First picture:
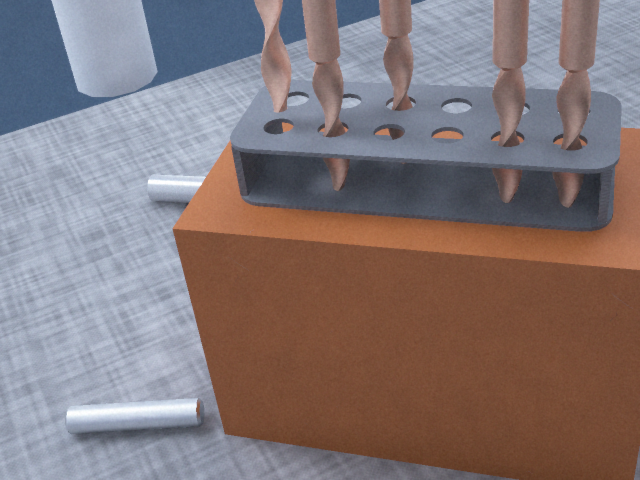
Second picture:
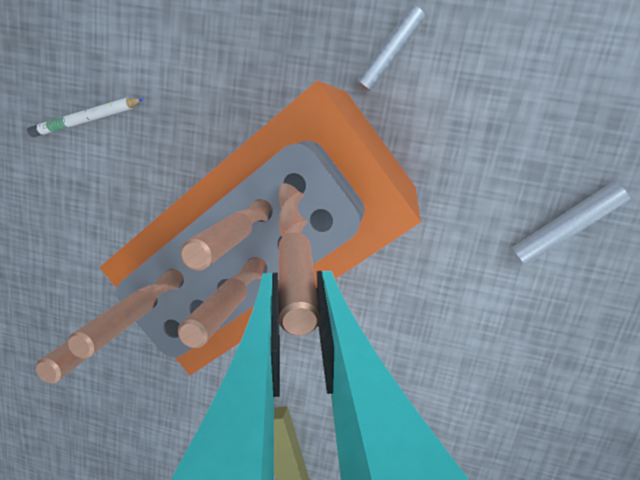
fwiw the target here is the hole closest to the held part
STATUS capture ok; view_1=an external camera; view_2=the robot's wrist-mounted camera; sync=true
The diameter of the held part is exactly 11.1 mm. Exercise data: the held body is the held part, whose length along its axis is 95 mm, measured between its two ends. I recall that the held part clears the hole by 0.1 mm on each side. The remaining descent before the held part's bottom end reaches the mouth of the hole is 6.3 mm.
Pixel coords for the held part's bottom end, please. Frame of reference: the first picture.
(280, 109)

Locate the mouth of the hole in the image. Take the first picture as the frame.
(278, 126)

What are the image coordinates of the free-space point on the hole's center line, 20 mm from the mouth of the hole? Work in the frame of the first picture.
(271, 77)

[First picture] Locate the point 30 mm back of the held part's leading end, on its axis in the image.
(271, 26)

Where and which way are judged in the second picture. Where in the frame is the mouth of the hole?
(294, 185)

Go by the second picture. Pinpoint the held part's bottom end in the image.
(290, 191)

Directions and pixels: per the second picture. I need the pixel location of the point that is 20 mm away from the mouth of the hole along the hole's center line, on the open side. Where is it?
(283, 192)

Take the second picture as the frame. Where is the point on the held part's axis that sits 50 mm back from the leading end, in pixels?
(294, 242)

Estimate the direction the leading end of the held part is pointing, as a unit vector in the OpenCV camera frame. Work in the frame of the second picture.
[-0.08, -0.45, 0.89]

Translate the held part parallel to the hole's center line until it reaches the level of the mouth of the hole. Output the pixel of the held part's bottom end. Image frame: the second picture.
(294, 188)

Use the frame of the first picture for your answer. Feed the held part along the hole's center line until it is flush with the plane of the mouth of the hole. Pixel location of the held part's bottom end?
(282, 124)

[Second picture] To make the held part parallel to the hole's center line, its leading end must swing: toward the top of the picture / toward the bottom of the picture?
Down

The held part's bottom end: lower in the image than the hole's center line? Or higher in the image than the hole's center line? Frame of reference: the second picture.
Lower

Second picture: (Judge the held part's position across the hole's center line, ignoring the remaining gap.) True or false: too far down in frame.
True

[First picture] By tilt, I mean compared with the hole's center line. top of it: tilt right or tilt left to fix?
left

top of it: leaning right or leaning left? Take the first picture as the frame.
right
